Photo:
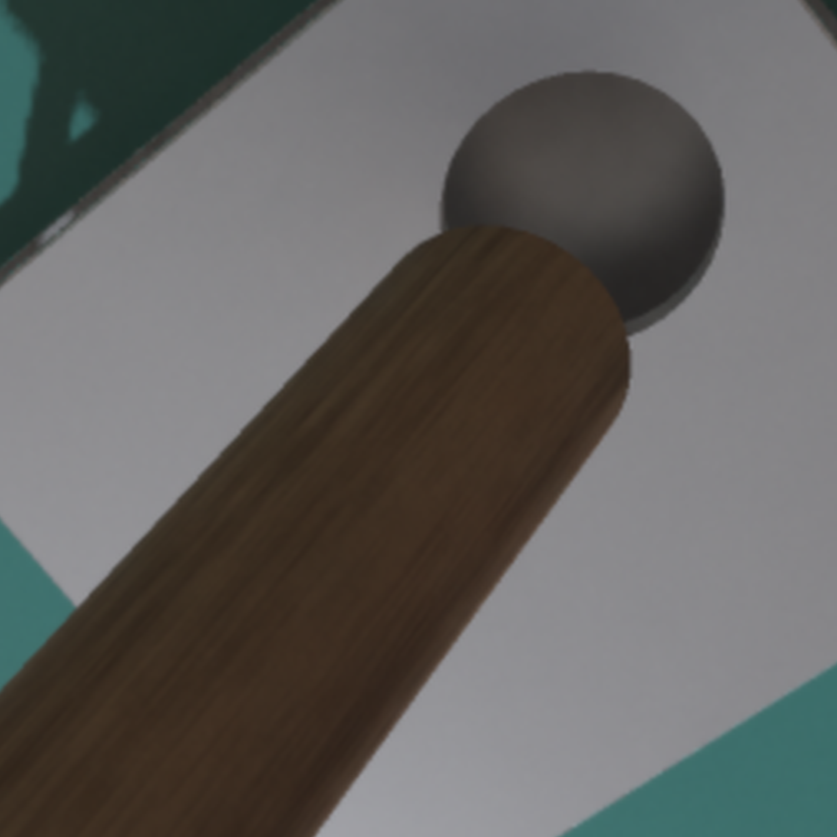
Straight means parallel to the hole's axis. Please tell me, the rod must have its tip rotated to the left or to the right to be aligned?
To the left.
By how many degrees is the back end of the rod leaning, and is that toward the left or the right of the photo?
17°, toward the left.
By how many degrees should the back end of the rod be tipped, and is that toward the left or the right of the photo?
17°, toward the right.
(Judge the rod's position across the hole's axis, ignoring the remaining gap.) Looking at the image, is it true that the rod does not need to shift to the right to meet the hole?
No
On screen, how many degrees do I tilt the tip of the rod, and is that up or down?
12°, down
